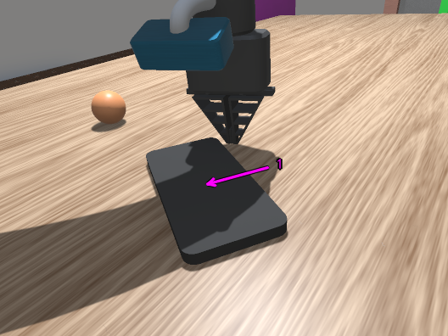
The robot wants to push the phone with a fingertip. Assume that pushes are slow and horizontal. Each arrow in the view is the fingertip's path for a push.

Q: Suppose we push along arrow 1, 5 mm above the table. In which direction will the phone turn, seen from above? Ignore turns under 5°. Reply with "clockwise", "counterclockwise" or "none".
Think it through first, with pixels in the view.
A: The push goes from (267, 167) to (207, 183).
In the view, it goes mostly left.
The center of mass is at (204, 185).
The push's line passes through the center of mass.
Pushing left, through the center of mass, slides it with almost no turn.
Answer: none
